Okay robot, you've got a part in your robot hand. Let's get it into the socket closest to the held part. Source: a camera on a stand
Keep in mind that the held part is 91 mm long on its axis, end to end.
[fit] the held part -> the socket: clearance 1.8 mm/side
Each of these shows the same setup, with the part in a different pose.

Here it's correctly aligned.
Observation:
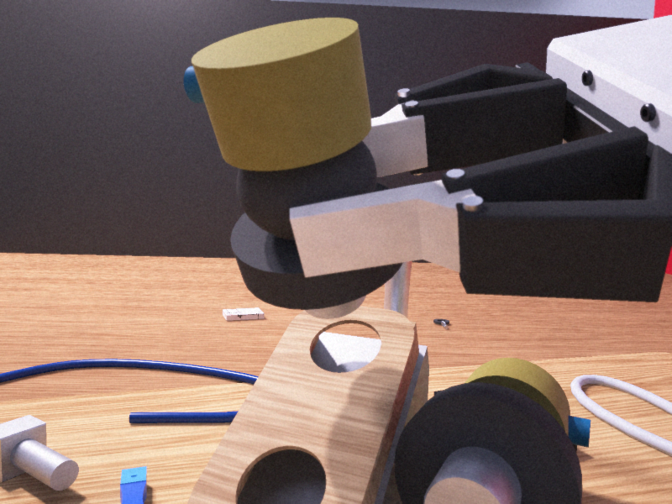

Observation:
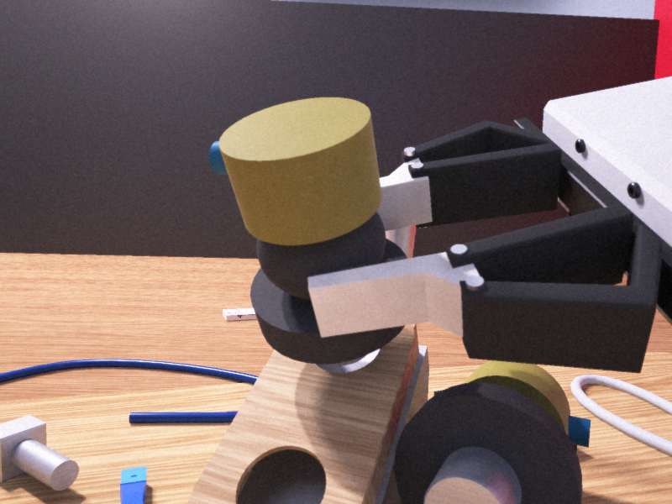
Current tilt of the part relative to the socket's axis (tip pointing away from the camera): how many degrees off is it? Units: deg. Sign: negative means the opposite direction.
0
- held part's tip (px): [344, 342]

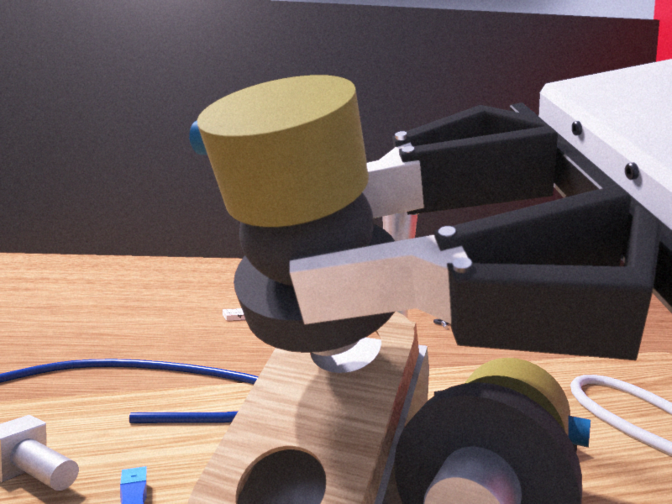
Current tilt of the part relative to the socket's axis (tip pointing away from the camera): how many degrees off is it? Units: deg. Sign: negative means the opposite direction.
0
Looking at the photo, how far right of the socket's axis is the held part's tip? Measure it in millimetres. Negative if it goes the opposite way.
-3.5
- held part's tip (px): [332, 332]

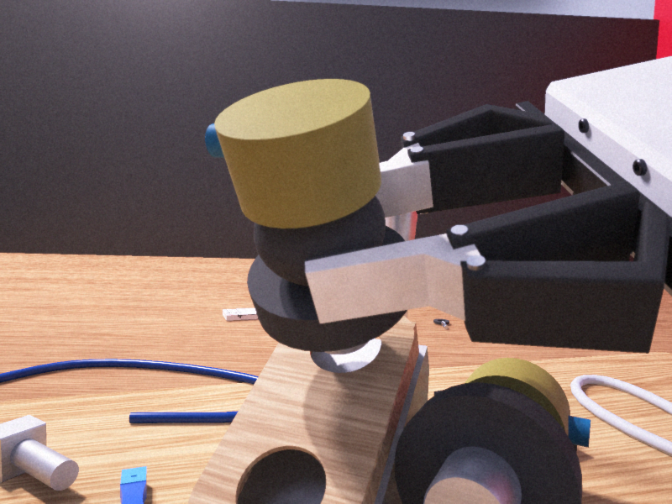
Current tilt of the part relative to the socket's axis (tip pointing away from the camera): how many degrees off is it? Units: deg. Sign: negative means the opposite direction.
0
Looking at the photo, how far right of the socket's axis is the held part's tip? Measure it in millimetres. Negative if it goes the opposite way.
0.5
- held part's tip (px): [343, 332]
